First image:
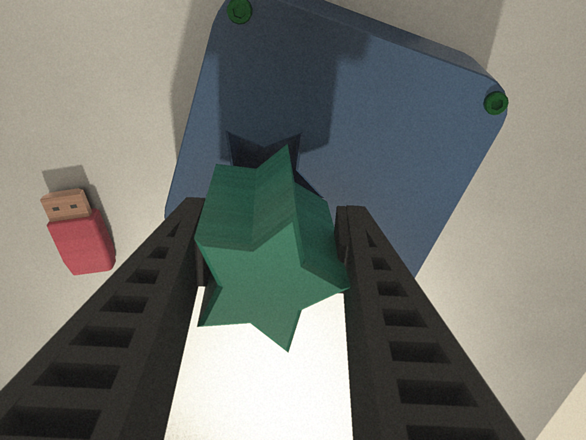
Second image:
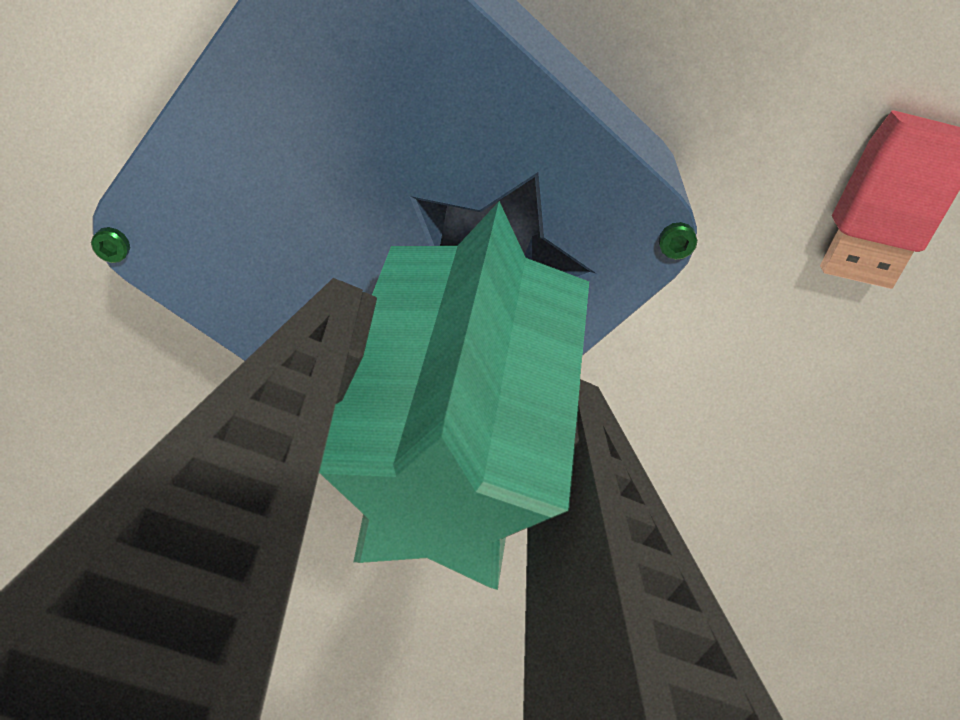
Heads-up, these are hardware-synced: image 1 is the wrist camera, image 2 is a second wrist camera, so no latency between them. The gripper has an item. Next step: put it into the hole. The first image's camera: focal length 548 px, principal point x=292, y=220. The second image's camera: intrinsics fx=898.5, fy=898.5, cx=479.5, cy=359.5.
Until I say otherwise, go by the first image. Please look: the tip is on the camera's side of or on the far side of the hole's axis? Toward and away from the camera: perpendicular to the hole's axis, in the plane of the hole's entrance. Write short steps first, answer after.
The first image: tip at x=266, y=198, hole at x=264, y=179
The second image: tip at x=486, y=285, hole at x=492, y=262
Let g be the gap along the axis, d the offset away from the first image's camera, and s the offset to the right in the first image
s ≈ 1.0 mm
In the first image it looks 5.1 mm out along the axis: 0.45 g + 0.89 d - 0.01 s = 5.1
In the second image it looks 3.7 mm out along the axis: 0.48 g - 0.79 d - 0.38 s = 3.7
Solving: g = 9.8 mm, d = 0.8 mm
So: Far side
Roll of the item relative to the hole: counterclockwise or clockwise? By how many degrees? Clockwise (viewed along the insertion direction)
Counterclockwise, 16°
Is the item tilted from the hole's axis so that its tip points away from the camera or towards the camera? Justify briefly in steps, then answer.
If it were straight, the item would be seen about 29° from end-on
It's seen about 21° from end-on
Its tail end leans 29 - 21 = 8° towards the camera, so its tip points away from the camera
So: Away
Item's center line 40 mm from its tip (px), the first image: x=265, y=269
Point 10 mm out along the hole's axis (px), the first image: x=262, y=196
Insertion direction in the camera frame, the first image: [0.01, -0.52, 0.86]
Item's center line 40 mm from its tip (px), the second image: x=442, y=472
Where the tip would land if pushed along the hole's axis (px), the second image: x=489, y=256
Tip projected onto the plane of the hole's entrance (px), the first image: x=267, y=182
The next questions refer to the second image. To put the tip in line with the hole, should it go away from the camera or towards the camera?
Away
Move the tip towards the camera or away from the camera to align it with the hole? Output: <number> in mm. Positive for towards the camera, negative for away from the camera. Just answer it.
-1.1
